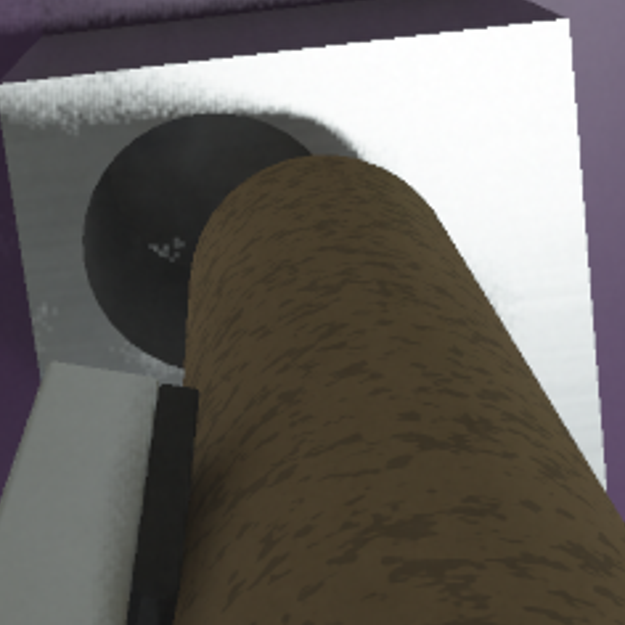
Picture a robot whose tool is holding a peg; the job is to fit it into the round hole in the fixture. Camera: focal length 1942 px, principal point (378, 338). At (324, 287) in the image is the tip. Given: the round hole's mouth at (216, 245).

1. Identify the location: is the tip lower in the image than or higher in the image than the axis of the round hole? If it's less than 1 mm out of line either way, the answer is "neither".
higher
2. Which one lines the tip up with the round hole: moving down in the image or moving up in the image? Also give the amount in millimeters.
down, 2 mm
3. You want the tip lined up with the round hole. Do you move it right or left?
left
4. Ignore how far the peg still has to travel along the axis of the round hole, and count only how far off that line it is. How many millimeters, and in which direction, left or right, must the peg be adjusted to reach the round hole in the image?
9 mm, left
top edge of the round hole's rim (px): (213, 112)
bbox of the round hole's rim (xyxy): [82, 112, 348, 373]
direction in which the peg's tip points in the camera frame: [-0.08, -0.24, 0.97]
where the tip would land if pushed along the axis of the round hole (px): (309, 225)
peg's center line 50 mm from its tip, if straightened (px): (366, 459)
